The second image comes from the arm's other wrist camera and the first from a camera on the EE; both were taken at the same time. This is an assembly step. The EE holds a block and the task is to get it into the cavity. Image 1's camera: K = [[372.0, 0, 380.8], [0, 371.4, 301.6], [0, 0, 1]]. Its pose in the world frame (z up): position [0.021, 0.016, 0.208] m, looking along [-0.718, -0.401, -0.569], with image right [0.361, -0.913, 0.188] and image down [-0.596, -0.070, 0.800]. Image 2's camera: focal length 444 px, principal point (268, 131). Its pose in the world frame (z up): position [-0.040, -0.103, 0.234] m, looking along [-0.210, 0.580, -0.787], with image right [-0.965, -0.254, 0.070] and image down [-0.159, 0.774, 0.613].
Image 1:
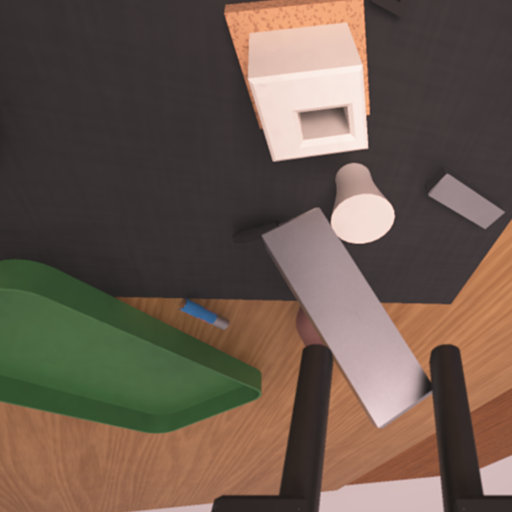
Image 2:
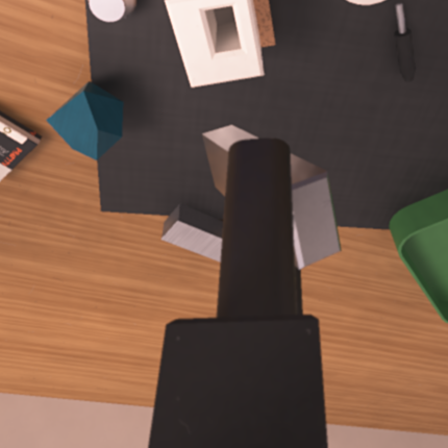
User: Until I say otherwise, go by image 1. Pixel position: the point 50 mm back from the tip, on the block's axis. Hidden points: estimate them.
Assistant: (375, 362)
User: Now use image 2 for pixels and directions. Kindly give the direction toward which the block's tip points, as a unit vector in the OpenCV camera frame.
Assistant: [-0.39, -0.17, 0.91]
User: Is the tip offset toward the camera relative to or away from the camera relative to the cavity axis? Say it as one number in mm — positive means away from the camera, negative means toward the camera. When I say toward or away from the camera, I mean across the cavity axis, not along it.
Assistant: +17.1
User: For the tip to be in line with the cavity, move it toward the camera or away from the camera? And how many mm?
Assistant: Toward, 17.1 mm
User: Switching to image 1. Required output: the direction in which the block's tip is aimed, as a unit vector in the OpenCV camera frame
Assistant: [-0.53, -0.84, 0.13]
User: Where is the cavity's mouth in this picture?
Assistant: (325, 126)
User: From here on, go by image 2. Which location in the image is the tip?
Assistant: (222, 155)
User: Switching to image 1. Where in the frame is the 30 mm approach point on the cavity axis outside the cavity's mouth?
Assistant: (333, 168)
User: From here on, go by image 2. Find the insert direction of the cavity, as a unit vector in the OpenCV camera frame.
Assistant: [-0.07, -0.61, 0.79]
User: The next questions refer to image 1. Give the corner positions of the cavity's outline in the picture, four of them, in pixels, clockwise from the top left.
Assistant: (297, 115), (348, 108), (351, 136), (303, 142)
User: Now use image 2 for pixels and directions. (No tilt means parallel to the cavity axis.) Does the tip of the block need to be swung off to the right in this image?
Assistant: Yes.
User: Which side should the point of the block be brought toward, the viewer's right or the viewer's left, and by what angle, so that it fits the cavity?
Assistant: The viewer's right, 17°
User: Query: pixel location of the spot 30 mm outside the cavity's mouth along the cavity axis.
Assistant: (223, 66)
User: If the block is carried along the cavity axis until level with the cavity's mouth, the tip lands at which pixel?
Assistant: (224, 66)
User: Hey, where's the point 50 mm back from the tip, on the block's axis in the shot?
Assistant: (283, 199)
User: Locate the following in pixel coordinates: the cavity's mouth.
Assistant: (223, 32)
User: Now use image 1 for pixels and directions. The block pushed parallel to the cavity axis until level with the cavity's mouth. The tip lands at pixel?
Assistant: (283, 123)
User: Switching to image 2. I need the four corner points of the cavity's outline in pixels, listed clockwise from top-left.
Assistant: (204, 12), (232, 7), (241, 51), (215, 55)
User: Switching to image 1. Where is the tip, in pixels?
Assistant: (290, 226)
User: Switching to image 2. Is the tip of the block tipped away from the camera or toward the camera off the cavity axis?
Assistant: Away
